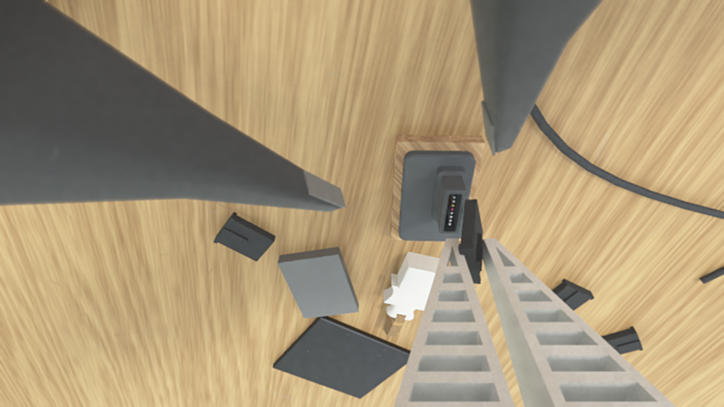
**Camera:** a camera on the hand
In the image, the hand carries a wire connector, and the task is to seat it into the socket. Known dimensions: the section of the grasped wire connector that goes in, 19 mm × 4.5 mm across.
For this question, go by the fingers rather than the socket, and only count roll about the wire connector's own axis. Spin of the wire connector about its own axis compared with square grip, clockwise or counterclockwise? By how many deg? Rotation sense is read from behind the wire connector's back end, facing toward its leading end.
18 degrees counterclockwise
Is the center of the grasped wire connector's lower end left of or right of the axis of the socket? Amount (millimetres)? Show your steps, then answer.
Leading end at x=474, y=215, socket at x=452, y=213
Gap along the axis ≈ 5.9 mm
Pushed straight in, it lands at x=471, y=206
Its miss has a component of 20.2 px right
Scale that way ≈ 2.53 px/mm
Offset = 20.2 / 2.53 = 8.0 mm
Final answer: 8.0 mm right
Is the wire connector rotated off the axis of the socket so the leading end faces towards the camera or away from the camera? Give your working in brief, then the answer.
If it were straight, the wire connector would be seen about 41° from end-on
It's seen about 47° from end-on
Its back end leans 47 - 41 = 6° away from the camera, so its leading end points towards the camera
Final answer: towards
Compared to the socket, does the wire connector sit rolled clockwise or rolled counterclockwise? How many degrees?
17 degrees counterclockwise
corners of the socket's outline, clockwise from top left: x=449, y=194, x=462, y=194, x=455, y=231, x=443, y=231
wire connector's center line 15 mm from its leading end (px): x=471, y=245
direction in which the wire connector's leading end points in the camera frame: [0.24, -0.71, 0.66]
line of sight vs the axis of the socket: 40 degrees
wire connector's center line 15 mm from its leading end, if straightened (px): x=482, y=242
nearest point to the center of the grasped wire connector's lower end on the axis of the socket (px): x=454, y=222
